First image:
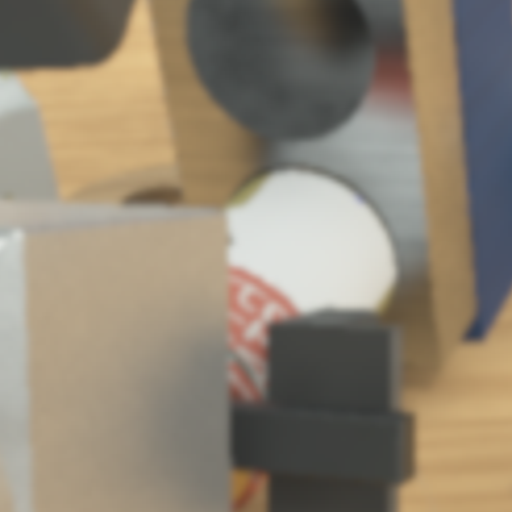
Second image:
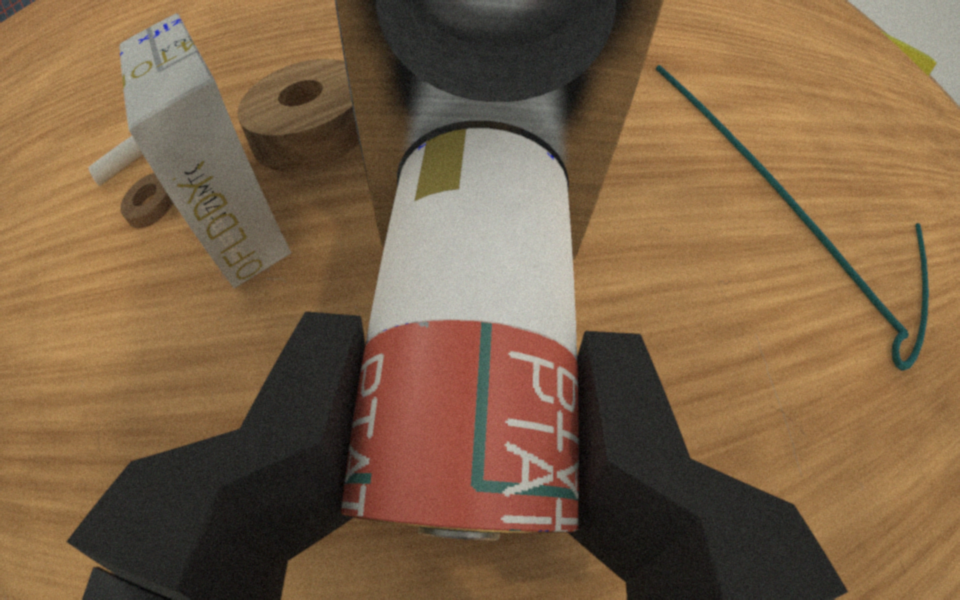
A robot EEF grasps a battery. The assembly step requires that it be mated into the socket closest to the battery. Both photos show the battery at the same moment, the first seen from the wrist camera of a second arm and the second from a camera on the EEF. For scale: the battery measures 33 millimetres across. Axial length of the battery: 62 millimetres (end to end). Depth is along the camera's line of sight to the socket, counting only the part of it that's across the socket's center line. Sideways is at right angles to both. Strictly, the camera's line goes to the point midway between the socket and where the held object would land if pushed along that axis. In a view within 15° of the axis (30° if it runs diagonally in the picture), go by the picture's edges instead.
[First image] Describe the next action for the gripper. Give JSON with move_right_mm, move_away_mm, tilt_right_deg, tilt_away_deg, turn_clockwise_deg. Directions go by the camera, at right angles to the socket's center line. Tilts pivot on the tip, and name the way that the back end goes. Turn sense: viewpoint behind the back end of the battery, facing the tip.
{"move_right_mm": -0.4, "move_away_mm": -0.2, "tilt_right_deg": 0, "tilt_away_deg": -1, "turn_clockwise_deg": 0}
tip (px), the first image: [308, 256]
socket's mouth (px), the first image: [308, 253]
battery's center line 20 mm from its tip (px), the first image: [266, 307]
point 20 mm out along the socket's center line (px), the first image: [266, 301]
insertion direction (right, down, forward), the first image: [0.26, -0.52, 0.82]
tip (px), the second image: [483, 191]
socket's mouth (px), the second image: [482, 188]
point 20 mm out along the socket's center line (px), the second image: [476, 273]
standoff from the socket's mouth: 0.4 mm
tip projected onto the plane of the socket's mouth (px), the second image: [483, 189]
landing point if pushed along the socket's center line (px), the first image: [309, 255]
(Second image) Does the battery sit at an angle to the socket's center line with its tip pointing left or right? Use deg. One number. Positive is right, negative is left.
0
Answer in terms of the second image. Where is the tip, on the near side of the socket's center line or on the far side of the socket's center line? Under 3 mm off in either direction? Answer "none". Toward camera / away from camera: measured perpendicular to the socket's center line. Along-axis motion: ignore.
none
